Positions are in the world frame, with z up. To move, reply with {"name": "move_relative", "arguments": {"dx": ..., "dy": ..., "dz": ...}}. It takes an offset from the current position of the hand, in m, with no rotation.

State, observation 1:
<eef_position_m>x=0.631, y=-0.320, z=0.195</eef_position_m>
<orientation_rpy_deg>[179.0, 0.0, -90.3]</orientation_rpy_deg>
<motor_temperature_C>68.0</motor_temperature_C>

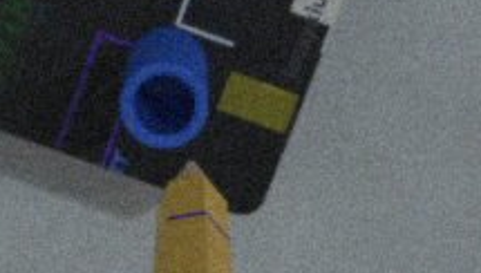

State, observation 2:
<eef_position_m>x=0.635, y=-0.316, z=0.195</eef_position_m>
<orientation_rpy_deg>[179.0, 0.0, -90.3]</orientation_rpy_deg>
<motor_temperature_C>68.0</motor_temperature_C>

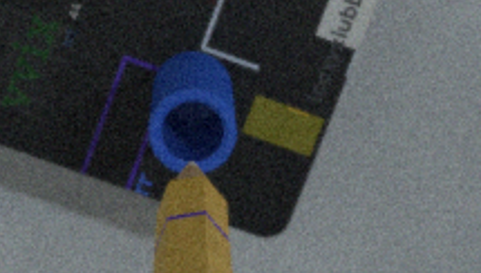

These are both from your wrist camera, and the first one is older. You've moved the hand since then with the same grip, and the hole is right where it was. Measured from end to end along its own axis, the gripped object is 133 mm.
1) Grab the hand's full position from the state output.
x=0.635, y=-0.316, z=0.195
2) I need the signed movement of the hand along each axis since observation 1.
x=0.004, y=0.004, z=0.000
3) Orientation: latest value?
[179.0, 0.0, -90.3]
